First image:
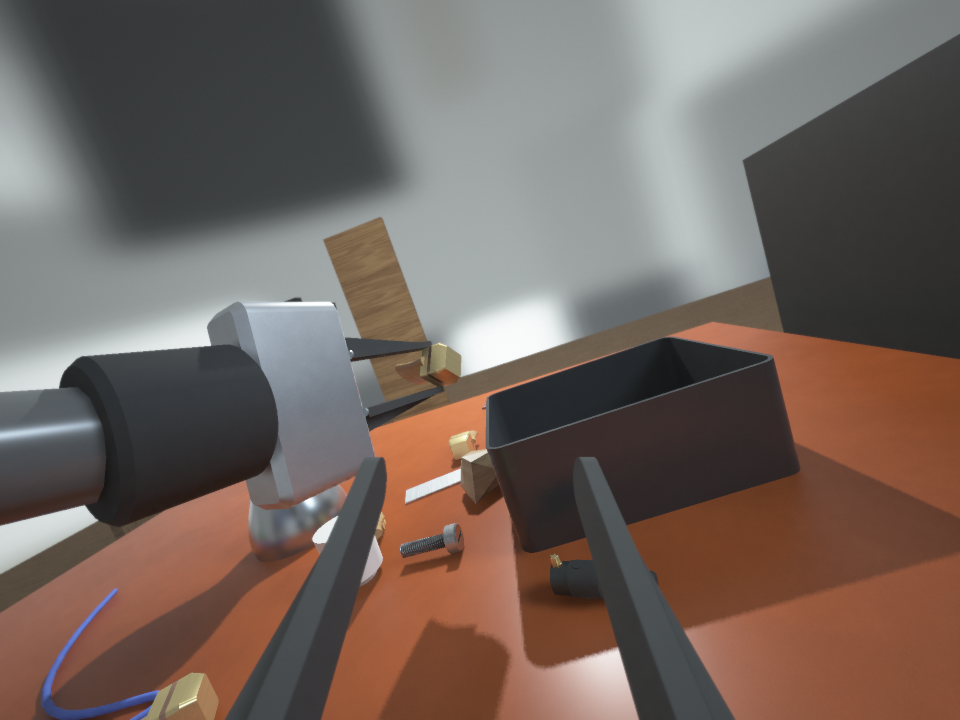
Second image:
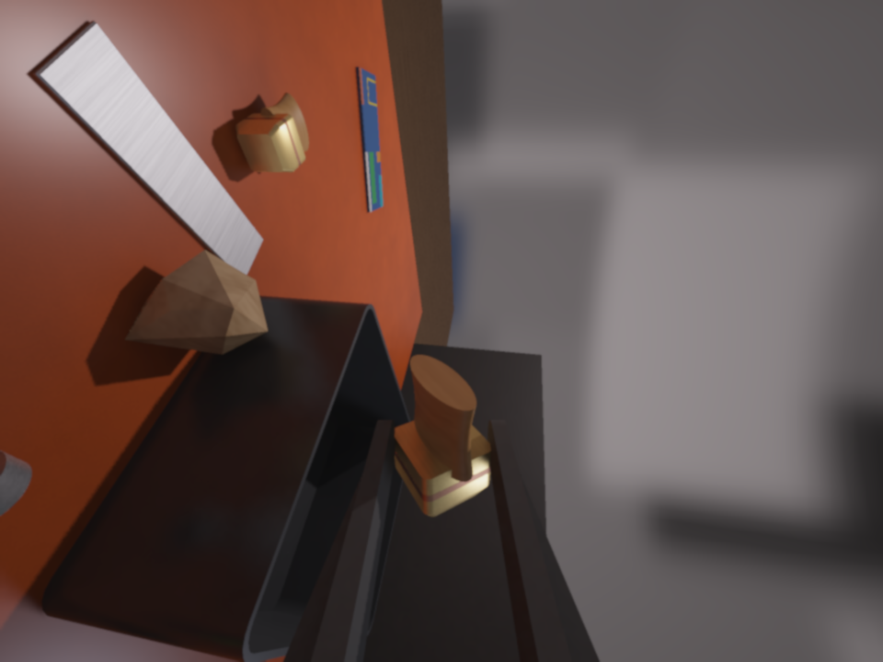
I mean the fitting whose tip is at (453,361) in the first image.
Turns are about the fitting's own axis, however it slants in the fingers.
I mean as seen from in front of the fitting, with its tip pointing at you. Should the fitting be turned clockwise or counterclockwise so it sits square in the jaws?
counterclockwise
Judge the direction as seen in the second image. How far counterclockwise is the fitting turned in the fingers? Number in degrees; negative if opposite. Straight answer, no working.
30
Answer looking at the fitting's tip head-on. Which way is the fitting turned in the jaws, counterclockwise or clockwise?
clockwise
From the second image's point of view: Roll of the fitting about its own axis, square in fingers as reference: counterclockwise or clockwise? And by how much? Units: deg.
30 deg counterclockwise
